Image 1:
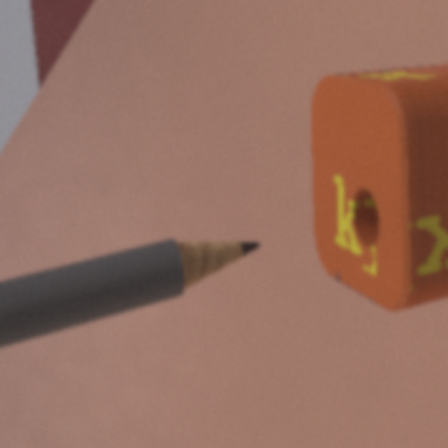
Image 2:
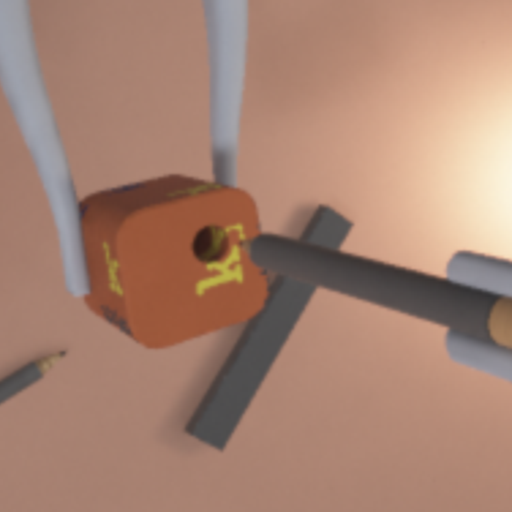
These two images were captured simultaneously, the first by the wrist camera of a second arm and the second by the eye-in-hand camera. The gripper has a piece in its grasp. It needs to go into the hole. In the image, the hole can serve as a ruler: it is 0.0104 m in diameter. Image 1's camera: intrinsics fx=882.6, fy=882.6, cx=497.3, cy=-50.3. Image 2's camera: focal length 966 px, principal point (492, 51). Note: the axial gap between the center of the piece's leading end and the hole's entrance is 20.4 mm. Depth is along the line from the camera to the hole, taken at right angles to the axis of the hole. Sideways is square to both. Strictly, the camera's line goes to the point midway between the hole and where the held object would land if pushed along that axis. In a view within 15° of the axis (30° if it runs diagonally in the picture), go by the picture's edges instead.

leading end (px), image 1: (259, 244)
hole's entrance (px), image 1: (365, 217)
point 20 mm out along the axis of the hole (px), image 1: (255, 239)
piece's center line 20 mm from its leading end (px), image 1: (126, 280)
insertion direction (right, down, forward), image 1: [0.81, -0.01, 0.58]
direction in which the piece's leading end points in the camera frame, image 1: [0.82, -0.07, 0.57]
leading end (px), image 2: (240, 242)
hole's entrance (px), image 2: (210, 244)
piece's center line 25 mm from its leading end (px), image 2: (290, 257)
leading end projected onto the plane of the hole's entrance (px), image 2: (209, 232)
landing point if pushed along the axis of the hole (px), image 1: (374, 221)

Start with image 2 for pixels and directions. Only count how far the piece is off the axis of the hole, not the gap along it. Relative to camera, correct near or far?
Far

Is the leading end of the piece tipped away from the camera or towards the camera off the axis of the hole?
towards

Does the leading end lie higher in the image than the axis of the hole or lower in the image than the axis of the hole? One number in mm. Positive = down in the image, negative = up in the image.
-2.7

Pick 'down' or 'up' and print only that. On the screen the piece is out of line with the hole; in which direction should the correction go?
down

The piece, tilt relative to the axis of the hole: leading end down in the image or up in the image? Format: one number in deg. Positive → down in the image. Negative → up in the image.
+1
